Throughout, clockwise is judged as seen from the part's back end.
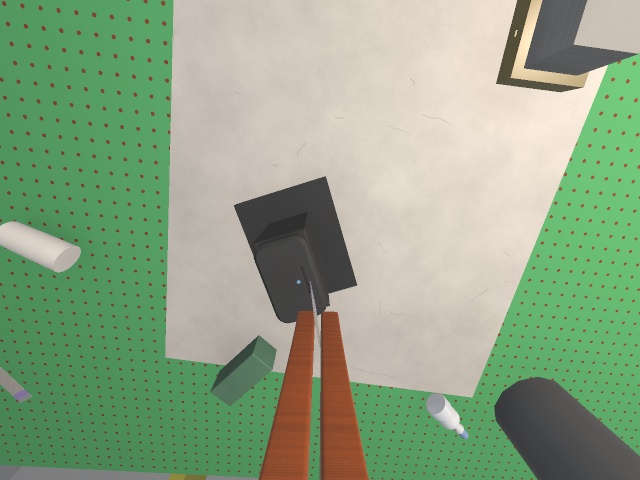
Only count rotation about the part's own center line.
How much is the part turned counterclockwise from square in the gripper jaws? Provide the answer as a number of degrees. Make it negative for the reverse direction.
11.9
